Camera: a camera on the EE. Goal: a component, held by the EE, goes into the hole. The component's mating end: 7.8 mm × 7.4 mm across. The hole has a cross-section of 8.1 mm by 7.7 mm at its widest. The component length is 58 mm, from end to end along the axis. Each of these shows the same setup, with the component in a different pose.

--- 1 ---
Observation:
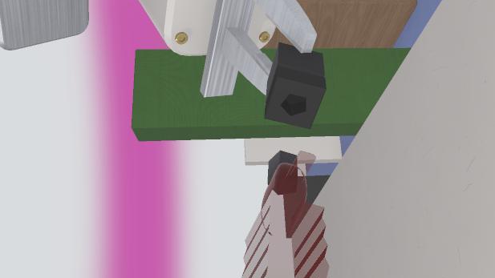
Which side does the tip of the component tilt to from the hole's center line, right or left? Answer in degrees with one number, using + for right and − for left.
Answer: 0
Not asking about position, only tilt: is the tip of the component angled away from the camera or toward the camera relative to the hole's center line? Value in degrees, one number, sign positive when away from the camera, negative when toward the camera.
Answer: -1
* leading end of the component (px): (284, 160)
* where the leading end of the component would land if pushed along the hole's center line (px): (285, 112)

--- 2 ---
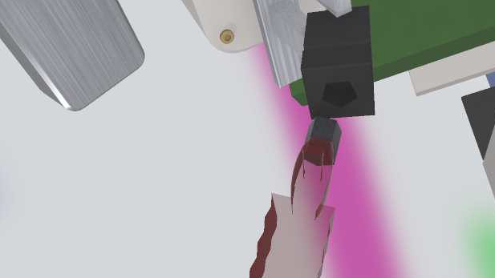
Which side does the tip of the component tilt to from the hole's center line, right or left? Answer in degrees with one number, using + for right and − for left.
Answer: 10
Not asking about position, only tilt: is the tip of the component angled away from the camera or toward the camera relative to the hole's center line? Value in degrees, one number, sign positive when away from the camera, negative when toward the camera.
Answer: -17
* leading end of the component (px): (326, 124)
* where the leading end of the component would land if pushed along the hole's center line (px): (326, 117)

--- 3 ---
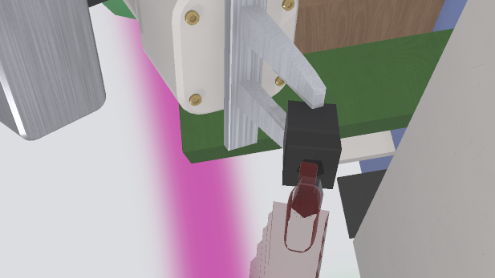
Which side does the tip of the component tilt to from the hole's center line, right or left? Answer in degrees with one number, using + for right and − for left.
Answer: 9
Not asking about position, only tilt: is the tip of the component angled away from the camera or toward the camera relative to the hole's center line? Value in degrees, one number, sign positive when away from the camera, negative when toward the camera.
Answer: 13
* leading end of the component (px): (310, 187)
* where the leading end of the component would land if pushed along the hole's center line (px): (309, 174)

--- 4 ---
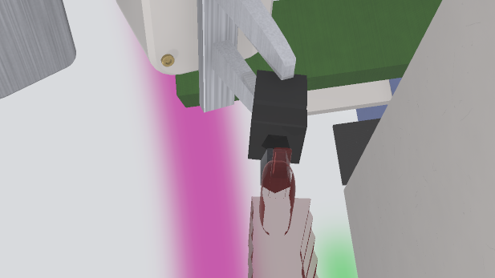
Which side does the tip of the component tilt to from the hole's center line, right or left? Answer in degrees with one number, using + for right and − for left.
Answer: -4
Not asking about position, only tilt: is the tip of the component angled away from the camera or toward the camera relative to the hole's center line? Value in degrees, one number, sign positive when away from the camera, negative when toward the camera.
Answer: 5
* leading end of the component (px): (275, 157)
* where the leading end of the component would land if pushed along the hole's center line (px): (276, 140)

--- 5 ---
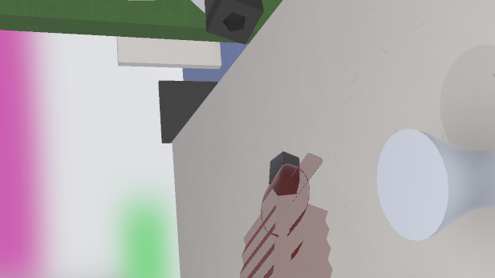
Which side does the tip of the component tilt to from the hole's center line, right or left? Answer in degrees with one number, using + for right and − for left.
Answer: 8
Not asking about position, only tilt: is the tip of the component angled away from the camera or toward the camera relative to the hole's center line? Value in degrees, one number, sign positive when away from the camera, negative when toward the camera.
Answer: 13
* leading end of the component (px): (285, 162)
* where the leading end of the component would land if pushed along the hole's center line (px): (260, 21)
